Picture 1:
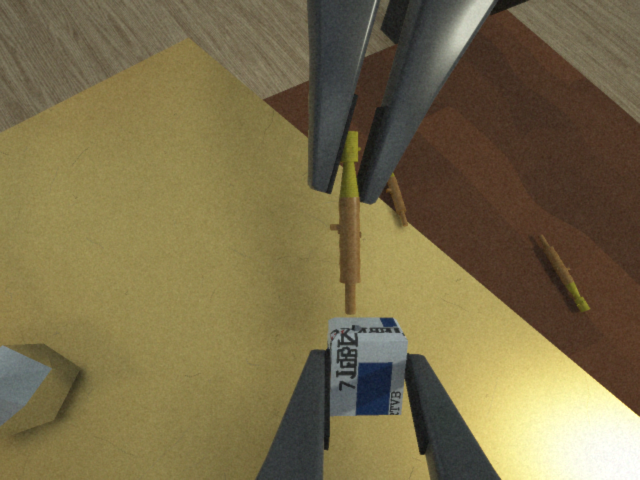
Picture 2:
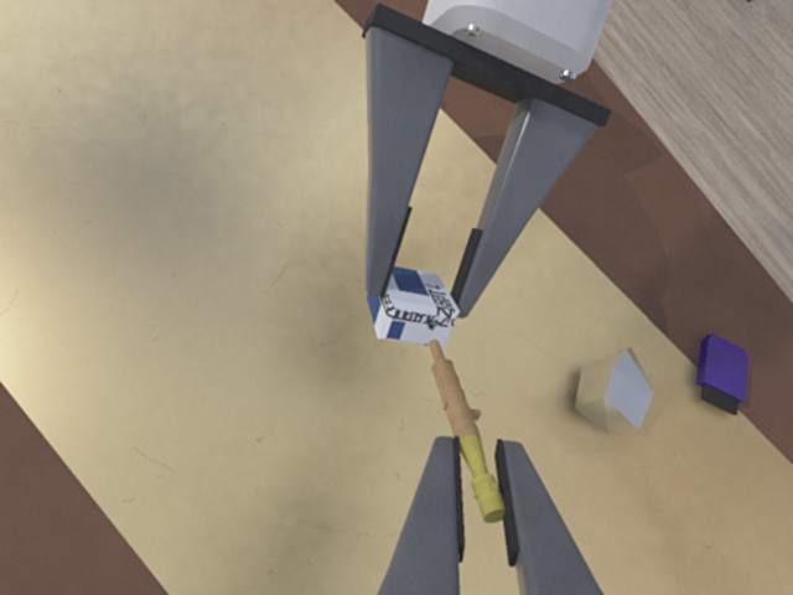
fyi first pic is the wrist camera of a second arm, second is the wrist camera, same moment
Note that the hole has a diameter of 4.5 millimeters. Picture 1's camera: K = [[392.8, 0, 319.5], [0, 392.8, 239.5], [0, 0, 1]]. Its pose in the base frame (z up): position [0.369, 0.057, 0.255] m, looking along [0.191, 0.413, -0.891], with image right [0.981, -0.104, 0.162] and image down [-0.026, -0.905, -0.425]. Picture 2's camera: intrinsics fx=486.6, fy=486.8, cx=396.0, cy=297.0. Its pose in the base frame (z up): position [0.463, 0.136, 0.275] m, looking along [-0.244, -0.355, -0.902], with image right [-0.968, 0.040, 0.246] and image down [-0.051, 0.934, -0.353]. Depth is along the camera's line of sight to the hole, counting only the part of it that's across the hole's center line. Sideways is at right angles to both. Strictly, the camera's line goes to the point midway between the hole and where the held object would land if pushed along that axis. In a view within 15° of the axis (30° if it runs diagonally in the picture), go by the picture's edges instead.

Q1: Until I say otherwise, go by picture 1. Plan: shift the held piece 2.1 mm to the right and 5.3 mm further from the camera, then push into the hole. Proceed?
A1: No. That move goes the wrong way. Swing the held piece's back end 3° to the right and 7° nearer to the camera, pivoting on its tip. Move the held piece 2.1 mm to the right and 5.3 mm nearer to the camera. Then slide it straight in.

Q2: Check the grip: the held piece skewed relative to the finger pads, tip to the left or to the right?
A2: right
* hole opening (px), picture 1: [355, 327]
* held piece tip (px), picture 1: [350, 313]
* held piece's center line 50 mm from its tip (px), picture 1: [348, 174]
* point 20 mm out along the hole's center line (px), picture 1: [358, 274]
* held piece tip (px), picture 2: [433, 343]
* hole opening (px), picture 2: [433, 324]
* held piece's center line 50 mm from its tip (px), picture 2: [477, 466]
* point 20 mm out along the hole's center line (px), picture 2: [449, 358]
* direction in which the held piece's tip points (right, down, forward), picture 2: [-0.18, -0.60, 0.78]
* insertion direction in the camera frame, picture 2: [-0.19, -0.49, 0.85]
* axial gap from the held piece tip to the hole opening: 3.0 mm
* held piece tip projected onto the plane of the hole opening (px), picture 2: [431, 338]
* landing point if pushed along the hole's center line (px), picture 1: [350, 320]

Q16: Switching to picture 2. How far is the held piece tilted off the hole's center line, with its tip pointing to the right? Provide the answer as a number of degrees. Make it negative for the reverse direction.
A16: 3
